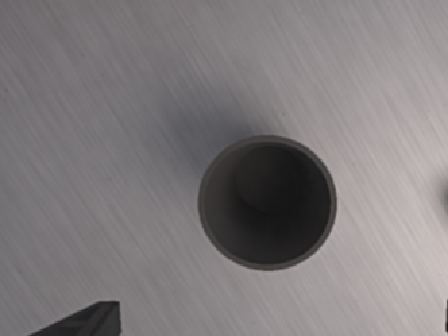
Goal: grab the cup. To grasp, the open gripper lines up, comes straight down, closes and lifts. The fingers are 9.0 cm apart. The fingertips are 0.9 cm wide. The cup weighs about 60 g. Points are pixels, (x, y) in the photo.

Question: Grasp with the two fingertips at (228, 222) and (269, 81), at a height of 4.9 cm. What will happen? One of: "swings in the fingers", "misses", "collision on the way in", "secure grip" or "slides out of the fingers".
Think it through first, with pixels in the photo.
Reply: Way in: a finger hits the cup at (214, 237).
Answer: collision on the way in
